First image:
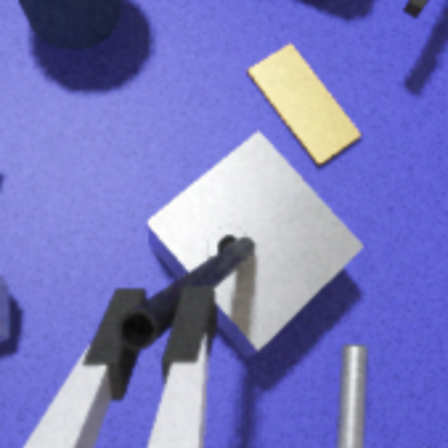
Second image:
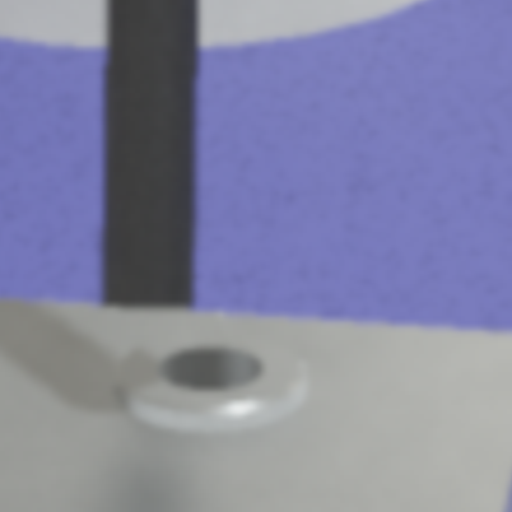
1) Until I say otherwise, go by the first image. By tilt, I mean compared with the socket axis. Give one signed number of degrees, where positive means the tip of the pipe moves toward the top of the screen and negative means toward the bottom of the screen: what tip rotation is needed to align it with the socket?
-18
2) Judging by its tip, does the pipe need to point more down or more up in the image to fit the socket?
down
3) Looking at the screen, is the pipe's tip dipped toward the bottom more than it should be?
No
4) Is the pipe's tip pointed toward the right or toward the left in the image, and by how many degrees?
Toward the right, 14°
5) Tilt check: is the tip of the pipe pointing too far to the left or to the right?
right
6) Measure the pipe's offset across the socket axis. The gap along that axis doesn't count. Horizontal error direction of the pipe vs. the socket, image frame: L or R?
R
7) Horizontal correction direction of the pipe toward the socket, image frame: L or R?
L
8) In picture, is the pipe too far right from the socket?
Yes
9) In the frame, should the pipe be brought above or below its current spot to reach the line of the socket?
Above
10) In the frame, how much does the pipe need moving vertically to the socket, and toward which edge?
1.2 mm, toward the top edge
